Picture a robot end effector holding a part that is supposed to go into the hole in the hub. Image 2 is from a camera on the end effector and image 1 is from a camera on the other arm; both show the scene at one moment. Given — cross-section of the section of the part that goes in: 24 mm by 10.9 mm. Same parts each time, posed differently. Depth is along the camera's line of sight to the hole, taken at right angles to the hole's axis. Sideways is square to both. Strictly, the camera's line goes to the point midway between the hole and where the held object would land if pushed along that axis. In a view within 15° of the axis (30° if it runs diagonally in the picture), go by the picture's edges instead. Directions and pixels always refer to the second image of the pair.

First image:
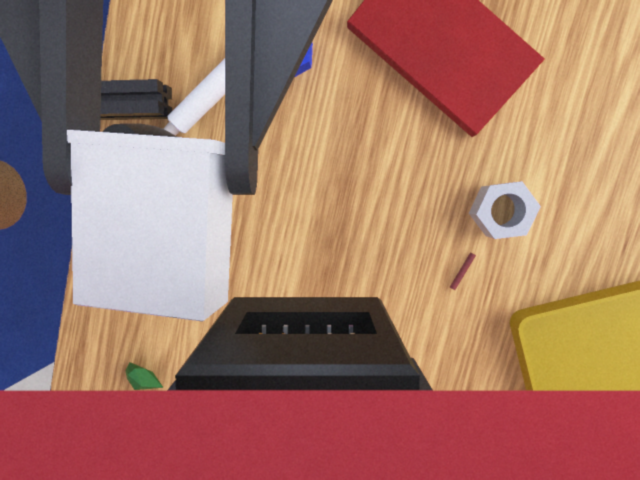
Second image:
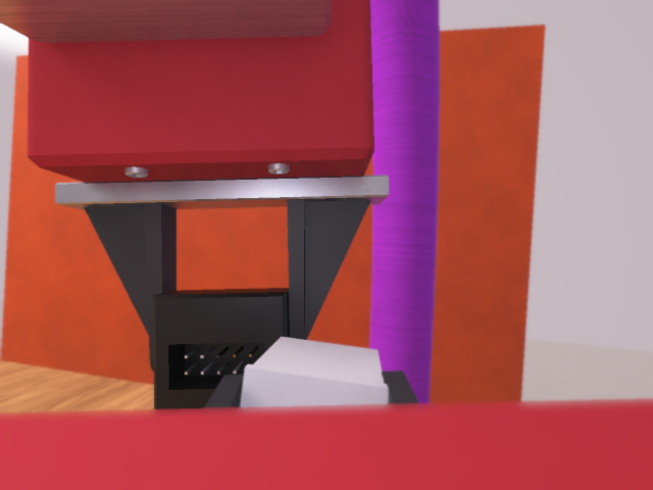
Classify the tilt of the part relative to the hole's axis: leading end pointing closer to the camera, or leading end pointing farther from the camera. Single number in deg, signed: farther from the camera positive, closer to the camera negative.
-2.2
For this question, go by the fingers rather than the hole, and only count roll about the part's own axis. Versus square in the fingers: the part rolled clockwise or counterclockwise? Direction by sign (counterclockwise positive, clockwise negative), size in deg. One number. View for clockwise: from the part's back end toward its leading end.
-8.2
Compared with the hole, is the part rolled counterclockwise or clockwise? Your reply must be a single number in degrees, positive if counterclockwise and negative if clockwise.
-8.2
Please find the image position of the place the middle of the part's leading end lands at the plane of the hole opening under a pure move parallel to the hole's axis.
(326, 361)
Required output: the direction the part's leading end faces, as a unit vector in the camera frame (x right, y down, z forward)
[0.08, 0.03, 1.00]

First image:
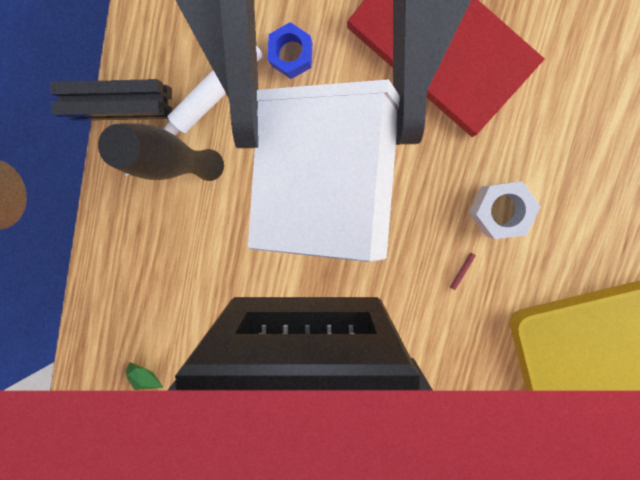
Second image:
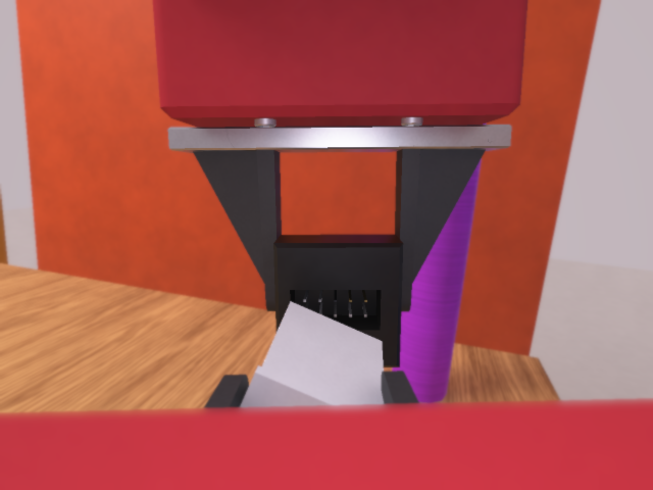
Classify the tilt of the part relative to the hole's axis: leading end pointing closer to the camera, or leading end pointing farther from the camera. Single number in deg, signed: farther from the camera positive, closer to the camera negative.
-7.0
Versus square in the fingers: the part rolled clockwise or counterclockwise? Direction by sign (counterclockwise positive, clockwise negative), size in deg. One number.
-24.6
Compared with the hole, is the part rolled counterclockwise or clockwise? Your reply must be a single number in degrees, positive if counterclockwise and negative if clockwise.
-24.0
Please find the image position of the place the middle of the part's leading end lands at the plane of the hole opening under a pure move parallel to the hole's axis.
(328, 320)
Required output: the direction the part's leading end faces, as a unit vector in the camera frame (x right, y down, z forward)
[0.10, -0.29, 0.95]

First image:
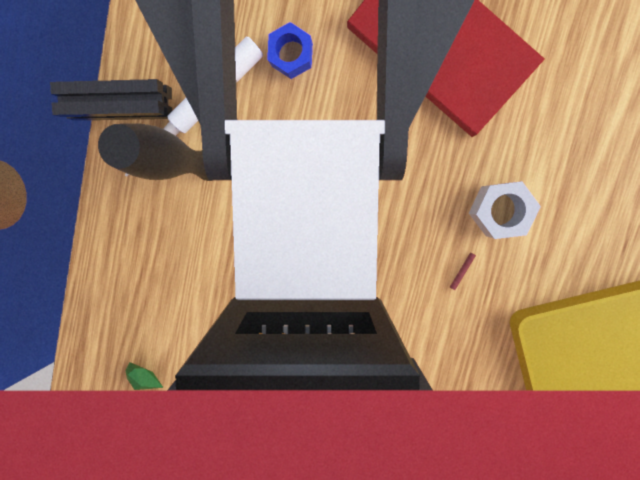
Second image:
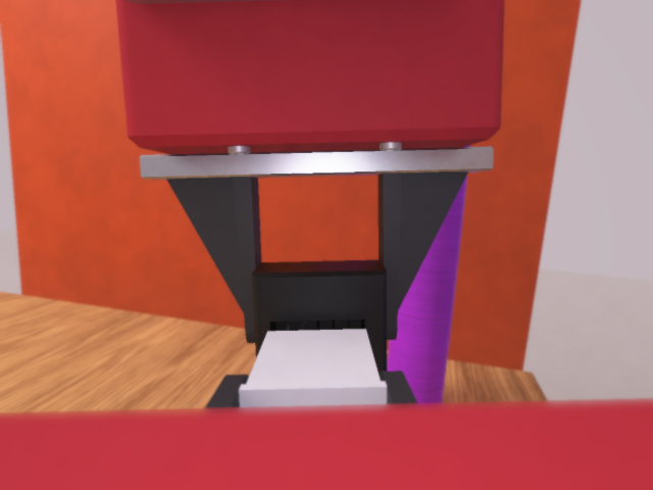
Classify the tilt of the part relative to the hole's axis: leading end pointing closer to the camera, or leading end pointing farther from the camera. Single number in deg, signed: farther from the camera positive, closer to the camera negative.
0.0
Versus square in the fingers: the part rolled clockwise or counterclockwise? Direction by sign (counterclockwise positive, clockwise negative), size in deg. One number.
0.0
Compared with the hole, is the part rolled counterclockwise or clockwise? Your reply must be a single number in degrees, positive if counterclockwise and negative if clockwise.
0.0
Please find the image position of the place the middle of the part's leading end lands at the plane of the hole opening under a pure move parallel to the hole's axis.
(317, 341)
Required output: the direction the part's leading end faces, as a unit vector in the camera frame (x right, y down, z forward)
[0.00, -0.14, 0.99]

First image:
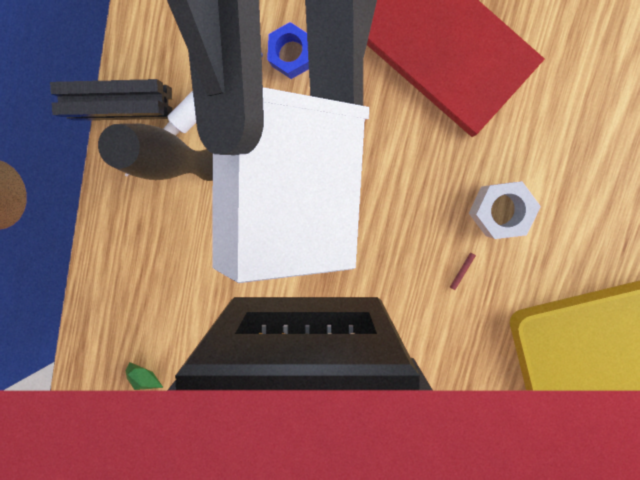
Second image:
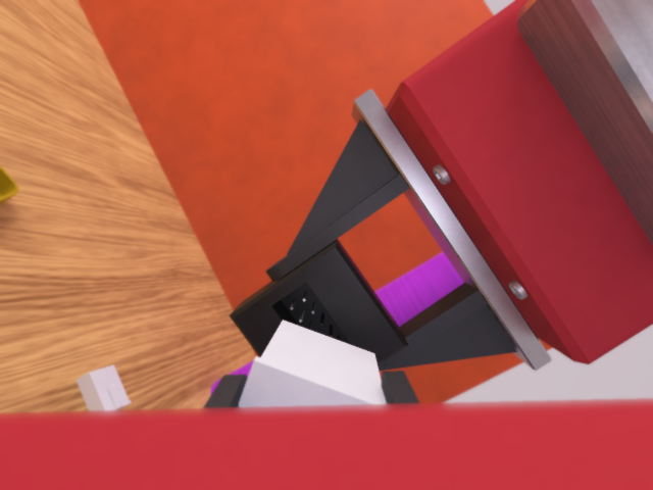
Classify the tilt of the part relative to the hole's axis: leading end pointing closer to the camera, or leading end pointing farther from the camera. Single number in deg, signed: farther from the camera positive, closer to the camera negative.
+2.1
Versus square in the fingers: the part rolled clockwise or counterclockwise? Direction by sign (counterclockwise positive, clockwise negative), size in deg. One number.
-21.2
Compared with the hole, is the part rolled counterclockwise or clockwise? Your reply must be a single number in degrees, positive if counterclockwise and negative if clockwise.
+35.3
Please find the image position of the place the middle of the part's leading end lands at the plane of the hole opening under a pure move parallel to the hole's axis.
(322, 342)
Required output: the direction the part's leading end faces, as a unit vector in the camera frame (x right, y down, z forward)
[0.04, -0.07, 1.00]

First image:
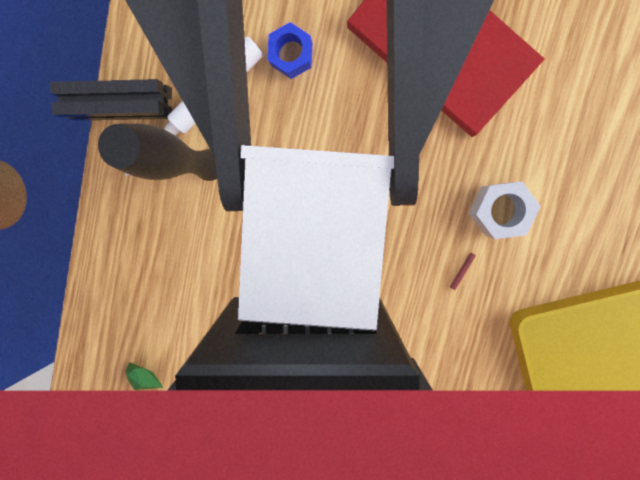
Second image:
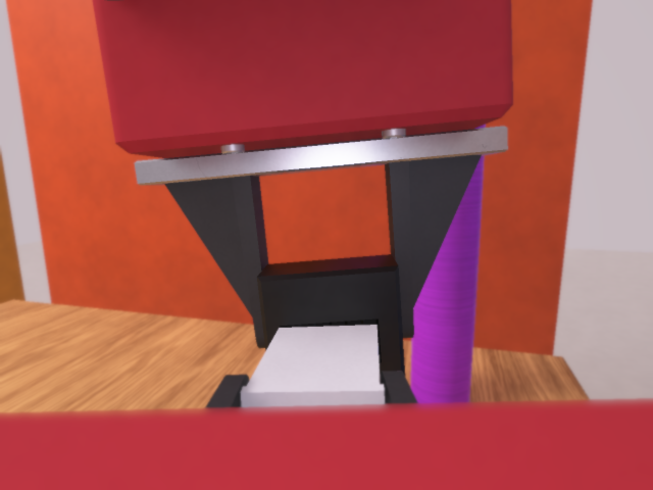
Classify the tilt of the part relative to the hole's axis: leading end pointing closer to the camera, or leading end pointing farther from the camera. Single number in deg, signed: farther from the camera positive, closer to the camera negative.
-2.3
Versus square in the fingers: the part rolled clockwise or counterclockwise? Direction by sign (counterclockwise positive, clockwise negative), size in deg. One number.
+3.1
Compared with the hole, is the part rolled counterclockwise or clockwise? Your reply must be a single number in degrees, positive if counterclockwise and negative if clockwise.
-0.8
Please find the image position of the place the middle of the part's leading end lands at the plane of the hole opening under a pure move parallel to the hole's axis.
(329, 344)
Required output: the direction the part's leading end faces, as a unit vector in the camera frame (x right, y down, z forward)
[0.11, -0.19, 0.98]
